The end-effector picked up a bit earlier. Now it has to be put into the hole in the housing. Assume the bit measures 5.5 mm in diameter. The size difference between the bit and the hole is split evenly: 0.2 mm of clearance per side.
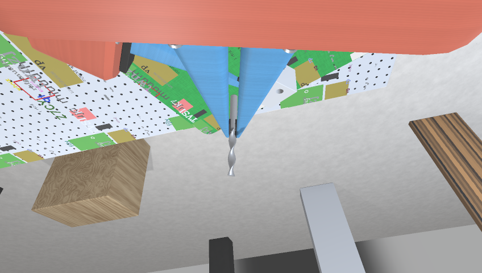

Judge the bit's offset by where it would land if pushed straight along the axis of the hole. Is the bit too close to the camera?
No.
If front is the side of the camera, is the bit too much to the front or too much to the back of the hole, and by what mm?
Too much to the back, 2.1 mm.
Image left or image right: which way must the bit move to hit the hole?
Image right
